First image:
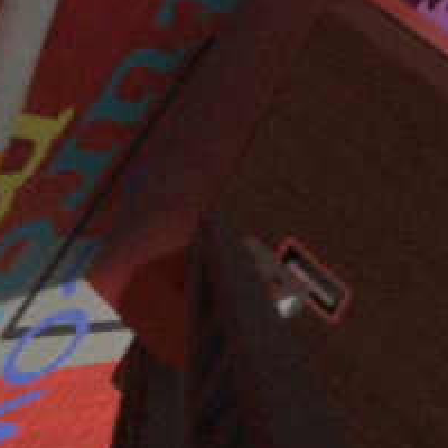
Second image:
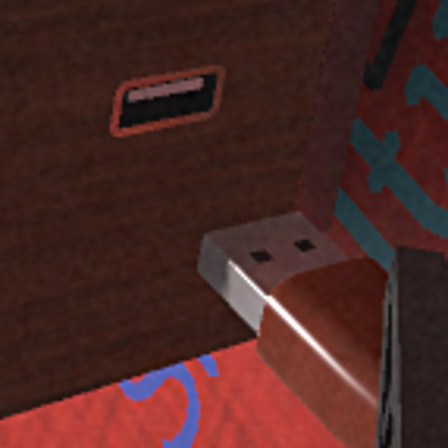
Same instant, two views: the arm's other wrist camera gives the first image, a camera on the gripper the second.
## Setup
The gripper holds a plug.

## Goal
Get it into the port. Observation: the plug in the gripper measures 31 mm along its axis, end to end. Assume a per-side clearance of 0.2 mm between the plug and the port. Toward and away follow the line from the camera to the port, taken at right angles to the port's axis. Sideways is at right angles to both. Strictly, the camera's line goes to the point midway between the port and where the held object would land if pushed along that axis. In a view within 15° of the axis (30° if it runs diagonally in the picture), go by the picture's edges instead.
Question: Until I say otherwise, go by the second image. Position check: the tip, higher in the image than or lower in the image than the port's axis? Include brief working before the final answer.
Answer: Tip at [247, 239], port at [168, 100]
Gap along the axis ≈ 18.6 mm
Pushed straight in, it lands at [151, 152]
Its miss has a component of 51.0 px down in the image
Scale that way ≈ 9.32 px/mm
Offset = 51.0 / 9.32 = 5.5 mm
Answer: lower
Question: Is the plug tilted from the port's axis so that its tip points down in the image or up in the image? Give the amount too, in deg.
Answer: up, 2°
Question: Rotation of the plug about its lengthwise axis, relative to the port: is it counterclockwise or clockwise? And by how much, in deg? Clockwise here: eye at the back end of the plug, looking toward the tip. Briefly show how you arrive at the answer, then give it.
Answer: Across its tip, its midline runs from [244, 257] to [251, 220]
Matched to the port, that would run from [244, 257] to [251, 220]
So it's rolled about 0°
Answer: 0°
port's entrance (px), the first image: [310, 279]
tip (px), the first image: [275, 273]
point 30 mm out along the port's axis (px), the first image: [208, 317]
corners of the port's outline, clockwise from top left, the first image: [289, 243], [346, 293], [331, 317], [276, 266]
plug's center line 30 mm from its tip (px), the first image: [163, 314]
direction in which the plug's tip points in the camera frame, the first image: [0.54, 0.08, 0.83]
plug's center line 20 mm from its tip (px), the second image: [364, 353]
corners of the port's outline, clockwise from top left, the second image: [123, 89], [218, 71], [211, 110], [117, 129]
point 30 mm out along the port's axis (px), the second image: [336, 241]
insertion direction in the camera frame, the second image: [-0.63, -0.35, 0.69]
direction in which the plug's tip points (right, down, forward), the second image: [-0.61, -0.37, 0.70]
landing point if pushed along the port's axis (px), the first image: [334, 253]
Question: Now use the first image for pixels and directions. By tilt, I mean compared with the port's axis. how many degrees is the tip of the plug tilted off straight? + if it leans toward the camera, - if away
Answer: -2°
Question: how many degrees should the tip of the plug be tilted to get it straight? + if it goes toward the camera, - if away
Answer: +2°
